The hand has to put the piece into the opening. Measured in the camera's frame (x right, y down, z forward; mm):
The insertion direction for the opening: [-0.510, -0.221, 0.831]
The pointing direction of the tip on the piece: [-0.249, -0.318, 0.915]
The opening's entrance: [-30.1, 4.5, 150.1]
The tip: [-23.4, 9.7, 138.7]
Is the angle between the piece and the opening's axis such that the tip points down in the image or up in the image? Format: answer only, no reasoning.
Up

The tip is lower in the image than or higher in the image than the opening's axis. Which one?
Lower

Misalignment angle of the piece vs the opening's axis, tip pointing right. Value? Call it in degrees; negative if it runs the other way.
16.2

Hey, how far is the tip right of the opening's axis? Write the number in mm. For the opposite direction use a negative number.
-1
